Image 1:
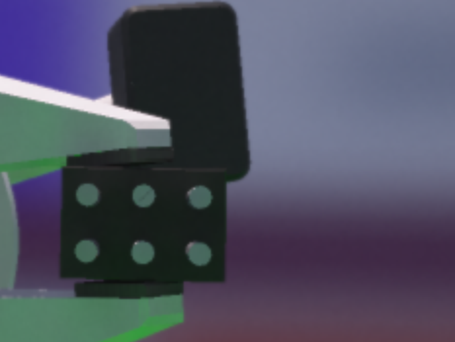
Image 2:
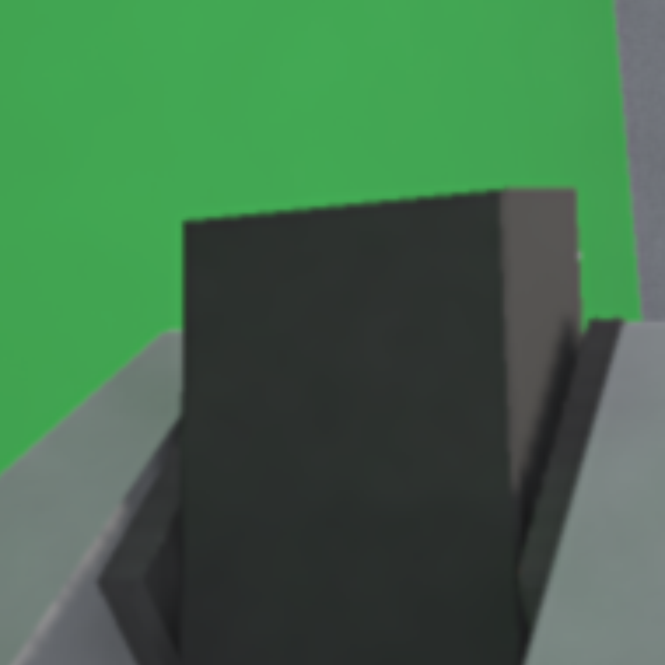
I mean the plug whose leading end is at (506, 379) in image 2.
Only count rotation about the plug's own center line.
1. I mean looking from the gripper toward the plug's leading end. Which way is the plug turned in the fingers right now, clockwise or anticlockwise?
Anticlockwise

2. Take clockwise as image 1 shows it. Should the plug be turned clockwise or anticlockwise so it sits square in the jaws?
Anticlockwise

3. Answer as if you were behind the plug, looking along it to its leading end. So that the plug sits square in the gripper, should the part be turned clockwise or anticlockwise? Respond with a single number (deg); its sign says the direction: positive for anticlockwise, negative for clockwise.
-5

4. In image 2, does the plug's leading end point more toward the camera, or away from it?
Away

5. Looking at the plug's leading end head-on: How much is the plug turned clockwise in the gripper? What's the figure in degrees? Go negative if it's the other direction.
5
